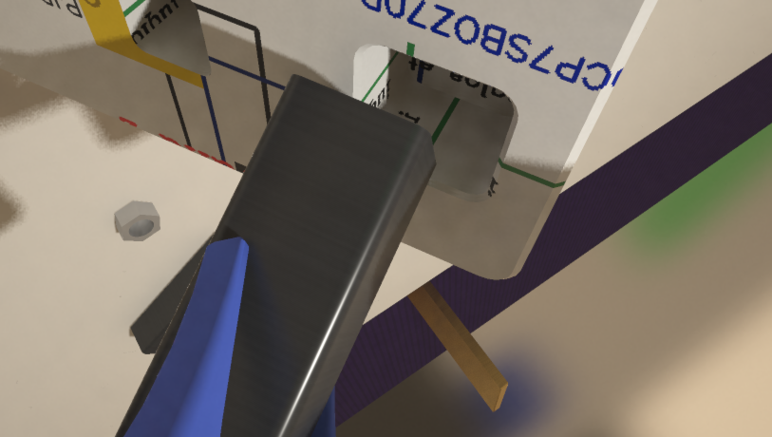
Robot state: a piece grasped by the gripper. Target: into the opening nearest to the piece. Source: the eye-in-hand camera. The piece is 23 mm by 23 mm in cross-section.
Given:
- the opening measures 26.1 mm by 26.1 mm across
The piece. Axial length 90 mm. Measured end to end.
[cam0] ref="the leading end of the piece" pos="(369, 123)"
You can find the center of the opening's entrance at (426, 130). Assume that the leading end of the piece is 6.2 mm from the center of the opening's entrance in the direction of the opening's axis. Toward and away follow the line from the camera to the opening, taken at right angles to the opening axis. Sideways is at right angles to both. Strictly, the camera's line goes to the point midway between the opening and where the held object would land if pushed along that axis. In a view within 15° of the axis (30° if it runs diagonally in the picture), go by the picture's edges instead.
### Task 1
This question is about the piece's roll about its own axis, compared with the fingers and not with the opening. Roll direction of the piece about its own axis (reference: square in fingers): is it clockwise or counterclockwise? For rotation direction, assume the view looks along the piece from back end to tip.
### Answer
Clockwise
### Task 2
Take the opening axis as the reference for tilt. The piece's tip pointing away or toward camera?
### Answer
toward
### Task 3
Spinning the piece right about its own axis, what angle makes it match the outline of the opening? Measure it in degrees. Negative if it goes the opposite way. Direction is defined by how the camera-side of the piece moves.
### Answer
-1
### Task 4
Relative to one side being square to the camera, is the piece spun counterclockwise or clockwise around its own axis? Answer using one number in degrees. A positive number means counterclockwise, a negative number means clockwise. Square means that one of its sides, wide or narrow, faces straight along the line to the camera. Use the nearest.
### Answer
16
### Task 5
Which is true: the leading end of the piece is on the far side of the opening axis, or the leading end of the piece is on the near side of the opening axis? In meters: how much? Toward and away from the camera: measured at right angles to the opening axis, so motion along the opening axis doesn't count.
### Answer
Near side, 0.001 m
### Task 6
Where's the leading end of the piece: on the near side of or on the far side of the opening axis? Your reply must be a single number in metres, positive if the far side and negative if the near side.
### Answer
-0.001
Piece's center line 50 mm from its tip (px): (234, 410)
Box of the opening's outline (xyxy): [356, 41, 517, 204]
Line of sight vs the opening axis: 48°
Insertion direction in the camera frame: [0.41, -0.74, 0.53]
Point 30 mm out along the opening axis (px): (344, 266)
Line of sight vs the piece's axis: 78°
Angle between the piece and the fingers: 45°
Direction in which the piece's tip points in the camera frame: [0.42, -0.90, 0.08]
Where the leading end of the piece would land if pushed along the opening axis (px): (385, 100)
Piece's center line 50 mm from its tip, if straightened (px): (182, 396)
